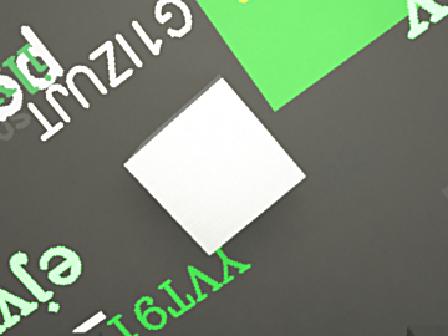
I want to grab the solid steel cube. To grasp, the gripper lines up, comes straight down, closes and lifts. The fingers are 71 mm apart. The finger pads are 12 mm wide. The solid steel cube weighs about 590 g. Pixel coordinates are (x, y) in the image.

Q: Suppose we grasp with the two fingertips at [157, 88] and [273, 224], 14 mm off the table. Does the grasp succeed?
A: Yes.
